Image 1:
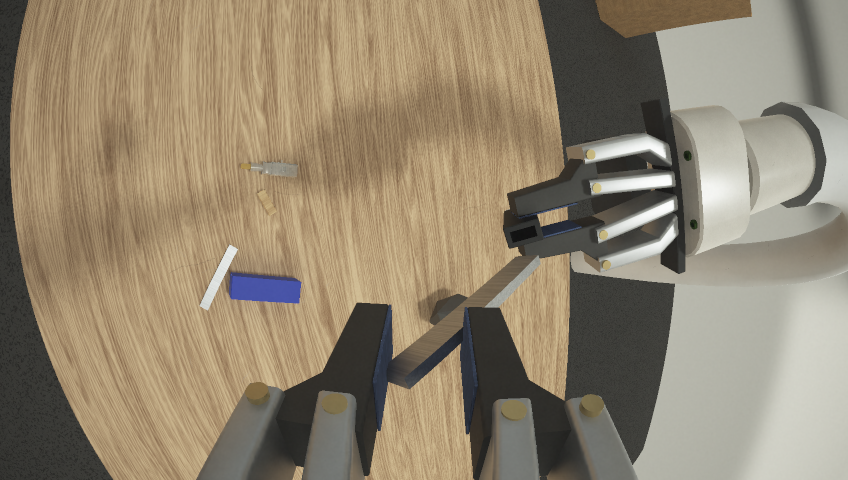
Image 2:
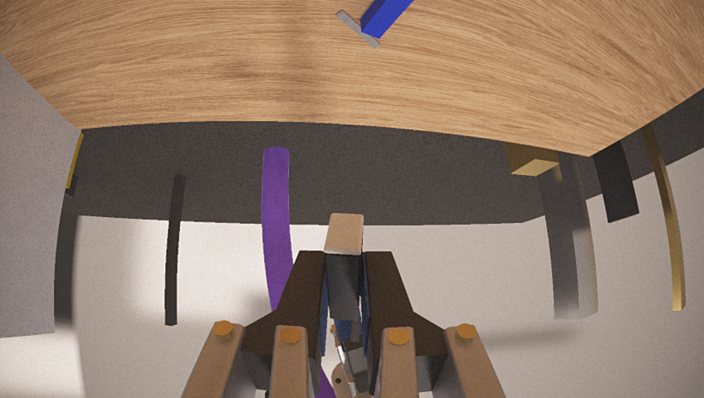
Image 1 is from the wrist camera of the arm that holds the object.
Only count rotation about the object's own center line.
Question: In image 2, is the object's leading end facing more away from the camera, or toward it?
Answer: Toward
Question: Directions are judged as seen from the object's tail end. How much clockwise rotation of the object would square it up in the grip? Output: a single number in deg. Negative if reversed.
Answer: 27
